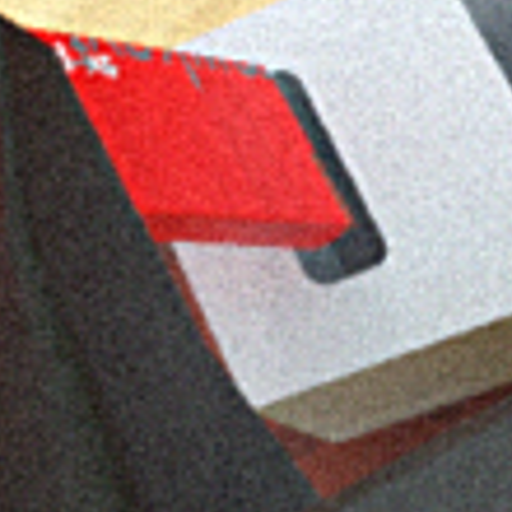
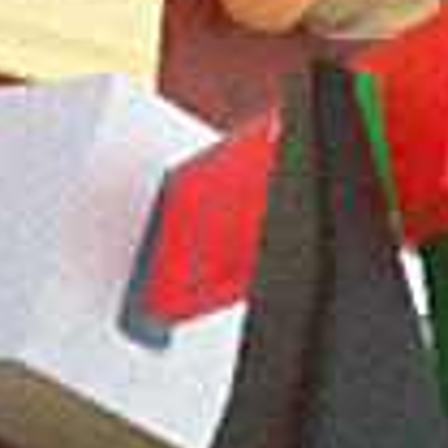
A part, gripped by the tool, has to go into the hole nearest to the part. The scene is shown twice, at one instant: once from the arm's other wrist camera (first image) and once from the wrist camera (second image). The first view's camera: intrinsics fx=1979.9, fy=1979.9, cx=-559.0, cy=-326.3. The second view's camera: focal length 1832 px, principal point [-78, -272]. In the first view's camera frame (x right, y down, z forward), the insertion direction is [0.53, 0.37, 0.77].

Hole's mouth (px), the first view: [302, 175]
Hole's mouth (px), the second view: [166, 258]
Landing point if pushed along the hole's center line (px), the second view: [170, 243]
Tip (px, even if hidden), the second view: [178, 243]
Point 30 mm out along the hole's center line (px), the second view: [368, 258]
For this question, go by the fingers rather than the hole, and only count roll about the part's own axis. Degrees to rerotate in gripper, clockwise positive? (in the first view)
-3°
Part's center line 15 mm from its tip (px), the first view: [201, 145]
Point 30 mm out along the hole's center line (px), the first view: [229, 109]
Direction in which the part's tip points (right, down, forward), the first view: [0.77, 0.20, 0.60]
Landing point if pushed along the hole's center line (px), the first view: [292, 158]
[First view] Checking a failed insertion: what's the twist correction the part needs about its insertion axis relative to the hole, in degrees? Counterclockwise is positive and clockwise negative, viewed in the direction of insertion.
-3°
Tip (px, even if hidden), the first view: [290, 155]
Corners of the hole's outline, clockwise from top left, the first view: [216, 95], [292, 63], [395, 260], [313, 291]
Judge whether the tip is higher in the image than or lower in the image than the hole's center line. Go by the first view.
Higher
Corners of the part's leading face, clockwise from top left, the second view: [179, 168], [211, 181], [178, 320], [144, 307]
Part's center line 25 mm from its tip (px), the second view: [273, 198]
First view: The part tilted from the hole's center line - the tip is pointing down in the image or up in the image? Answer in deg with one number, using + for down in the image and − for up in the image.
-4
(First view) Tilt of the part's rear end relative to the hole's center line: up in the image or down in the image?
Down
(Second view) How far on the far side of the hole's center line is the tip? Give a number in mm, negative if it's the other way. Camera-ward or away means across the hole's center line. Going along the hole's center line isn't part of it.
1
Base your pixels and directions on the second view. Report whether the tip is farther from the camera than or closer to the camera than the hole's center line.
Farther
